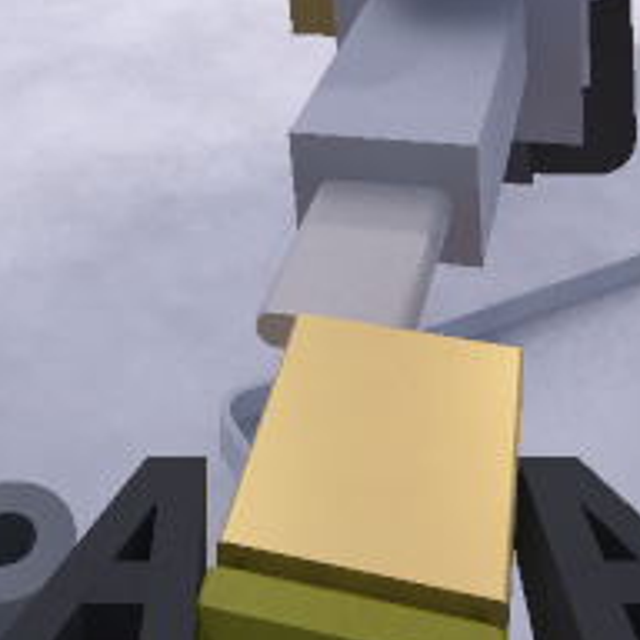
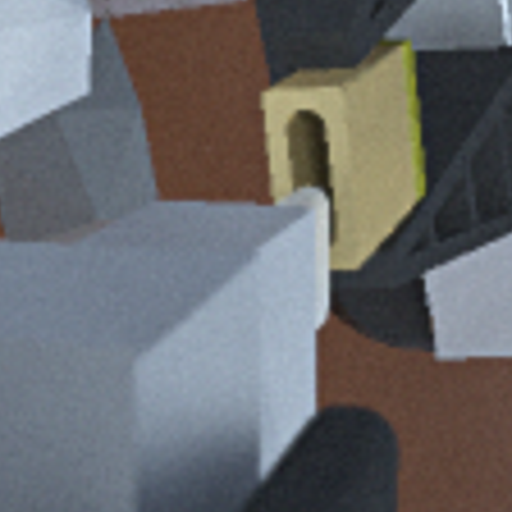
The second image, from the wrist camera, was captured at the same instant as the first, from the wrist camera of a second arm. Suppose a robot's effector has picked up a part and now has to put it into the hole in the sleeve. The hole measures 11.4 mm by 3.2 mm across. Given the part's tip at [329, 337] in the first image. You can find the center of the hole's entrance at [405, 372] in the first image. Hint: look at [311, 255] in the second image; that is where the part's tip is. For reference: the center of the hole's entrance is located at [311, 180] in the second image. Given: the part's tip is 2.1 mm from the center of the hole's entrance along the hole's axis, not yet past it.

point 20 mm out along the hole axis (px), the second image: [222, 256]
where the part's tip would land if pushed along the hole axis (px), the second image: [319, 247]
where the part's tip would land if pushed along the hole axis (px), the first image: [323, 357]
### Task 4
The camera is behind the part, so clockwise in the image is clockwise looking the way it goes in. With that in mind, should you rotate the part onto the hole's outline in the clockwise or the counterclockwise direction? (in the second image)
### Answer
Rotate it in the counterclockwise direction.
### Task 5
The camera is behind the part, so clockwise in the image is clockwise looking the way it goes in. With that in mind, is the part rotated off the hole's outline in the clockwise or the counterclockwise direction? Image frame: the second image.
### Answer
It's rotated off in the clockwise direction.
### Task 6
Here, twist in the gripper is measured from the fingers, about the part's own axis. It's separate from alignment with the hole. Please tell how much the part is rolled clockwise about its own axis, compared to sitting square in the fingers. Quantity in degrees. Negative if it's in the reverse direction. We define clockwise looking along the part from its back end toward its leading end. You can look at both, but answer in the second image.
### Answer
-1
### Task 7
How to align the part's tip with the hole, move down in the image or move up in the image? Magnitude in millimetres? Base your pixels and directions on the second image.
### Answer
5.4 mm up
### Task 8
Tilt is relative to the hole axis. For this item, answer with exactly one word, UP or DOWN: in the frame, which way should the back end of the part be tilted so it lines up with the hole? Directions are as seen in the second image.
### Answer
DOWN
